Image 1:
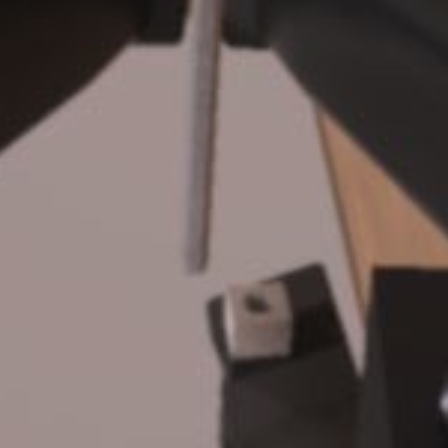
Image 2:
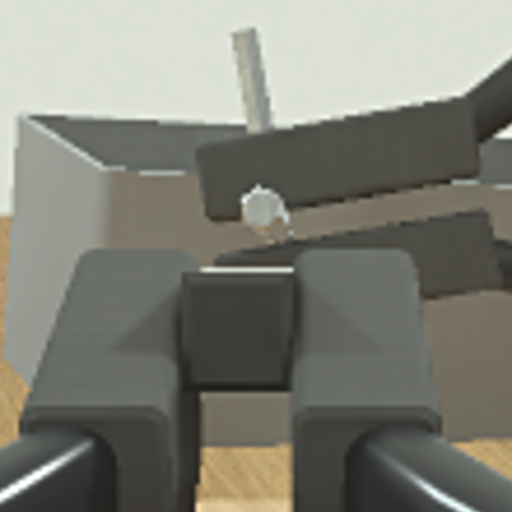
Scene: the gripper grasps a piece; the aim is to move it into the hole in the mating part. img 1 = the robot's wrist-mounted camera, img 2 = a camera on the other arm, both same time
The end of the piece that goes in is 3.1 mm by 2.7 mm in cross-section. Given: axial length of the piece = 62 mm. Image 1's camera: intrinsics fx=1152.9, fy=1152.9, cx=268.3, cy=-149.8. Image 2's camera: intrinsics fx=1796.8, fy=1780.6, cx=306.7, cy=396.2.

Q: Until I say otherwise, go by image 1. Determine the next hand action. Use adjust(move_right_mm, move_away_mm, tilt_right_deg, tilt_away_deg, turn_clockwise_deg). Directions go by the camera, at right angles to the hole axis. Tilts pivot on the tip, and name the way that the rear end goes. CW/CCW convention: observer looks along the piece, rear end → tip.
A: adjust(7.5, 1.9, -1, 0, -10)
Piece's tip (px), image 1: (193,267)
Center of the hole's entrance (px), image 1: (258,302)
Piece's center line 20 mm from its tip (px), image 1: (202,112)
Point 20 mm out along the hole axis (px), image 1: (268,154)
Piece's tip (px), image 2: (261,208)
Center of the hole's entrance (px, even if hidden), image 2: (250,318)
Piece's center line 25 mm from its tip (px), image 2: (270,220)
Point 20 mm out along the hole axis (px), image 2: (258,310)
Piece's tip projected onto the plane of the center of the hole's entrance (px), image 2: (258,205)
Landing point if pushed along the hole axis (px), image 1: (191,311)
